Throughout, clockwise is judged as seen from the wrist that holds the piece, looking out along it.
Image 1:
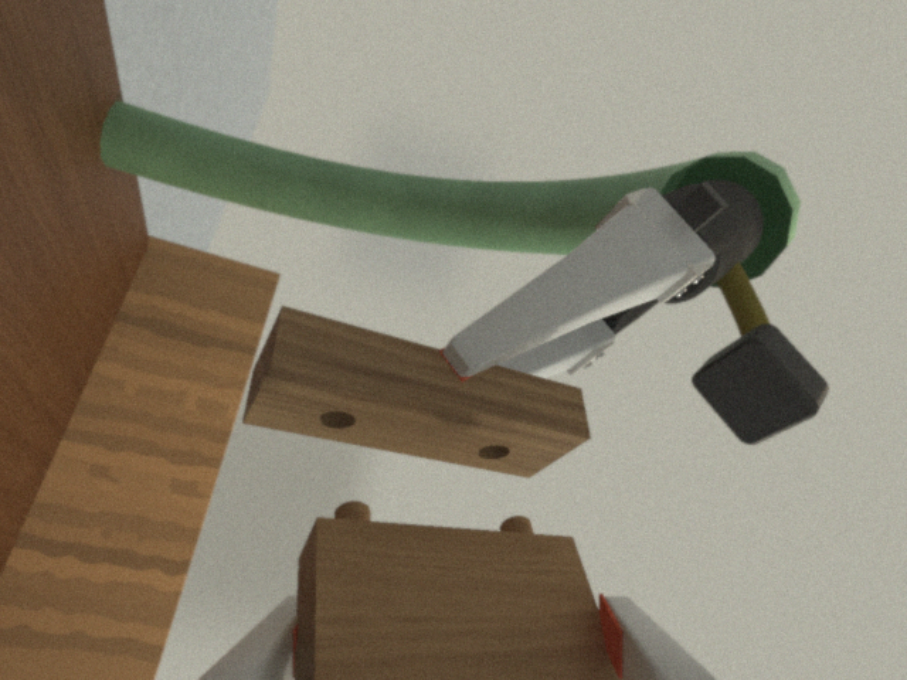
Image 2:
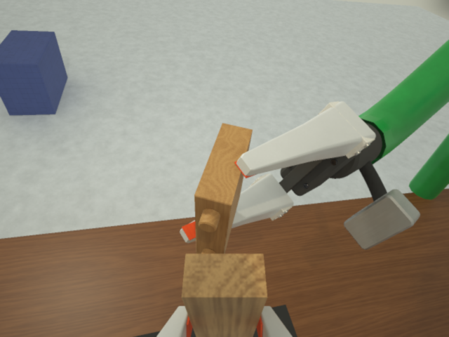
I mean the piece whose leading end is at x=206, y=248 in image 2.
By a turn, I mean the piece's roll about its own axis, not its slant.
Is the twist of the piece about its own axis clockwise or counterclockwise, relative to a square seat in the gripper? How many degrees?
clockwise, 23°
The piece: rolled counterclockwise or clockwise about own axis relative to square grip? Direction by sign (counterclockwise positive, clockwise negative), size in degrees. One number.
-23
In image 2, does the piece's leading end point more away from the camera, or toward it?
toward
